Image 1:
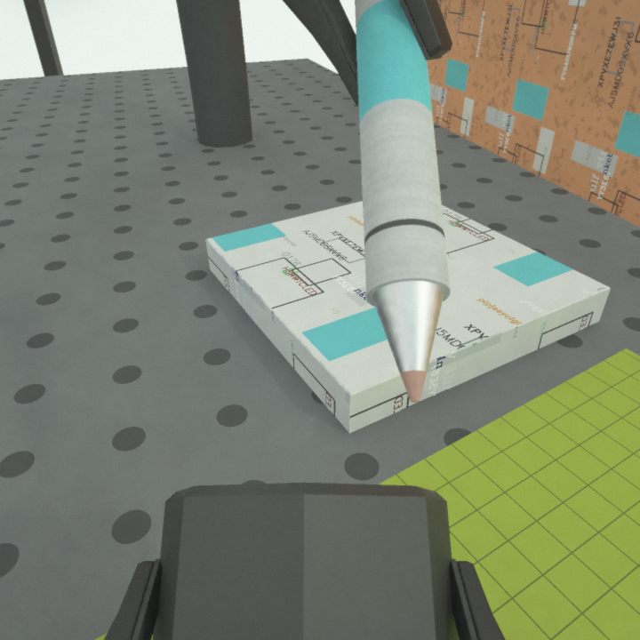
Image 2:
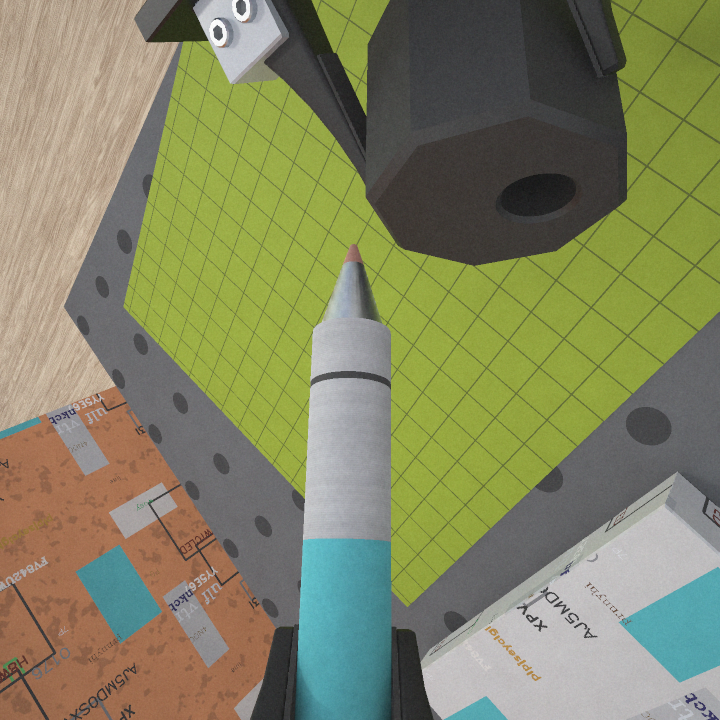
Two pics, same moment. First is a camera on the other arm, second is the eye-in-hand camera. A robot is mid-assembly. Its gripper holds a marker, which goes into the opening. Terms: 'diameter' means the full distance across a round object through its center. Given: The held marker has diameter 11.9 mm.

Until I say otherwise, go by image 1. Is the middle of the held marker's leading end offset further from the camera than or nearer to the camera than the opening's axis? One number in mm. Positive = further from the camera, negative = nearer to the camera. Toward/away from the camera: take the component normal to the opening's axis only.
-22.4
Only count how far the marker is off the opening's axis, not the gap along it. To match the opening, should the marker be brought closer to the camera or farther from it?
Farther
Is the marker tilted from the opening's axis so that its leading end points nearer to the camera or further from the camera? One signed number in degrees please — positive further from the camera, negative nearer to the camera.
0
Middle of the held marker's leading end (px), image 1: [415, 401]
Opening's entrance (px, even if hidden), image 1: [270, 492]
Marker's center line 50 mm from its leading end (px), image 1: [394, 106]
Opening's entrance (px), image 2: [538, 200]
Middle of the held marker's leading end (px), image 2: [353, 246]
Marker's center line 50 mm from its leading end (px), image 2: [346, 572]
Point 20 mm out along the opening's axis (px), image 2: [549, 306]
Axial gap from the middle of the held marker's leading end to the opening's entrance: 10.5 mm
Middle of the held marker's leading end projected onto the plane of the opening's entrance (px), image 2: [354, 191]
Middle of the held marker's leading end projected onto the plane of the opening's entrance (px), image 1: [420, 483]
